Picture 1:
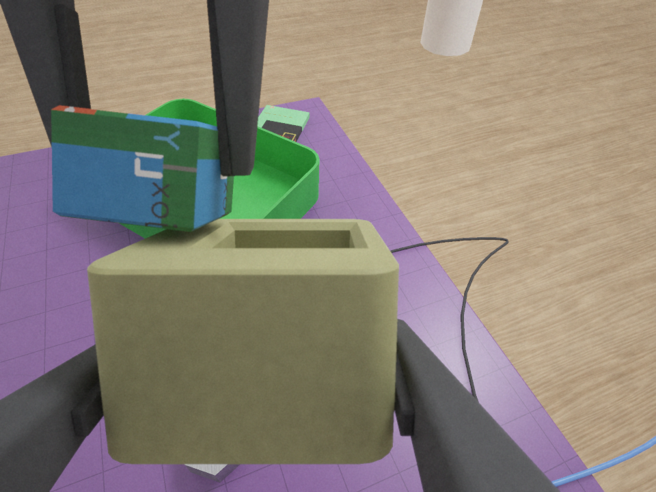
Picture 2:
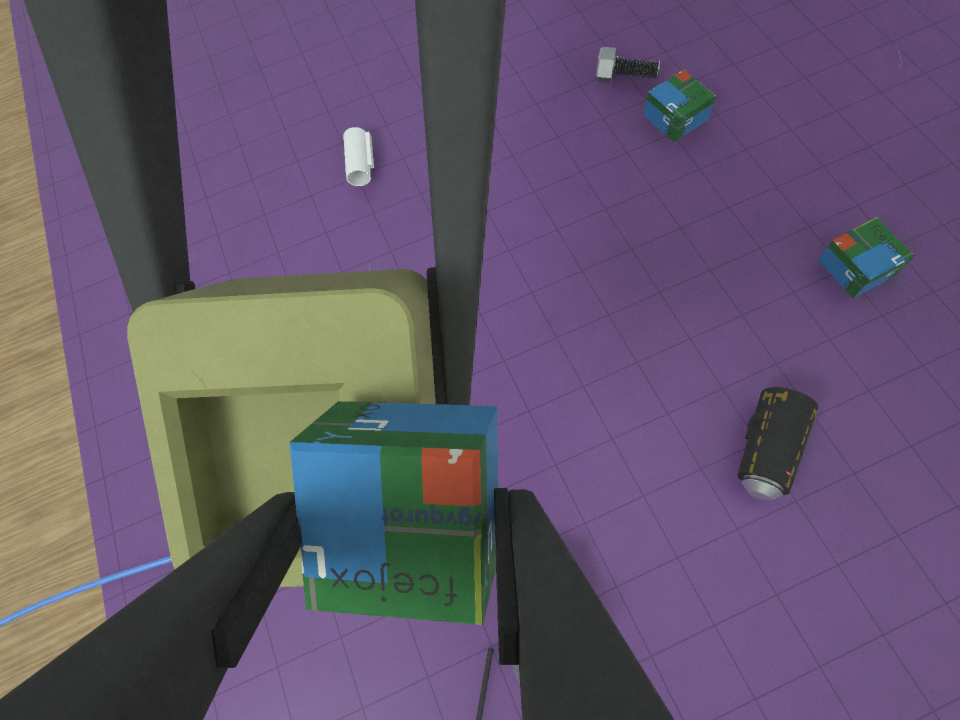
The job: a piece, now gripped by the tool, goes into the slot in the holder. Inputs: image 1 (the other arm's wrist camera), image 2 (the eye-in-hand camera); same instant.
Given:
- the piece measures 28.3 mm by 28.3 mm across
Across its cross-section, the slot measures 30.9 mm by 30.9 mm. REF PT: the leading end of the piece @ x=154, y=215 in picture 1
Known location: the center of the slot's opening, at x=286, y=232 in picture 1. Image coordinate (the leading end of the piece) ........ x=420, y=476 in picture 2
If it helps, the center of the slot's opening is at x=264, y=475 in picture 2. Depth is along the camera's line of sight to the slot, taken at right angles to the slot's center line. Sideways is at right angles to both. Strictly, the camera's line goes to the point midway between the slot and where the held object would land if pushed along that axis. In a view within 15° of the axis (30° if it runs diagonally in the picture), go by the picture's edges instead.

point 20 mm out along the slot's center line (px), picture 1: x=284, y=144
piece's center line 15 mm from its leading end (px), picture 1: x=156, y=149
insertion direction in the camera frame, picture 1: [0.00, 0.98, 0.20]
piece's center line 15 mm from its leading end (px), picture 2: x=397, y=517
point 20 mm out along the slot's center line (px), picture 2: x=217, y=528
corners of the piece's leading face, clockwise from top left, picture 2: x=345, y=404, x=492, y=409, x=494, y=547, x=355, y=538
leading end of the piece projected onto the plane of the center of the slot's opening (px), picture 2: x=423, y=467
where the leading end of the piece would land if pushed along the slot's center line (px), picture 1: x=155, y=233
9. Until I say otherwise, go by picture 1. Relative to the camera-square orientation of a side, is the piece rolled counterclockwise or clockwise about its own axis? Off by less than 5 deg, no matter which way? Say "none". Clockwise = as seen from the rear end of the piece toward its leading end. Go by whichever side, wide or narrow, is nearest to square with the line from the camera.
clockwise
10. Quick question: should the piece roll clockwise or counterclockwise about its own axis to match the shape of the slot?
counterclockwise
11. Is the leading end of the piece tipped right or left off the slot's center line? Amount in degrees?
6 deg left
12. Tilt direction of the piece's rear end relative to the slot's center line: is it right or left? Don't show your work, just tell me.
right
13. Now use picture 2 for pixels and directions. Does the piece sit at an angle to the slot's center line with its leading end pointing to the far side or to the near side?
near side
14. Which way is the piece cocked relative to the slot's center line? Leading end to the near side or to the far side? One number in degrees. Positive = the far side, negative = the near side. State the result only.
-4
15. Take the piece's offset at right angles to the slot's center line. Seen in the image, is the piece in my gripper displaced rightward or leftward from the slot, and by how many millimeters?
Rightward, 24.6 mm
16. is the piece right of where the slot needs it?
yes
